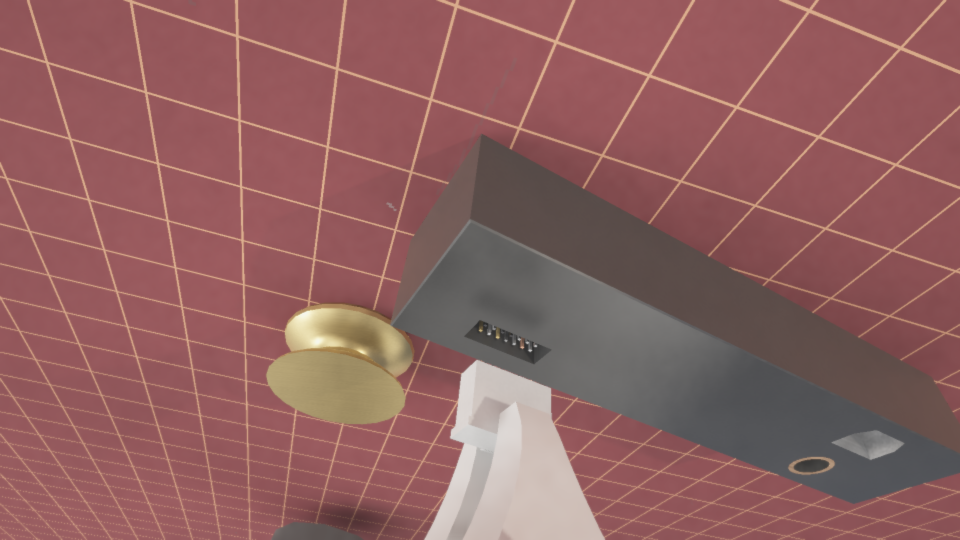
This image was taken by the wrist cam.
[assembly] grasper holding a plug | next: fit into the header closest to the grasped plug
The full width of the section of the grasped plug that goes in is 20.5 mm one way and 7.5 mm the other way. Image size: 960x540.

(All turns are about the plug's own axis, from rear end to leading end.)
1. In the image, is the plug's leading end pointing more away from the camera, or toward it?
Away
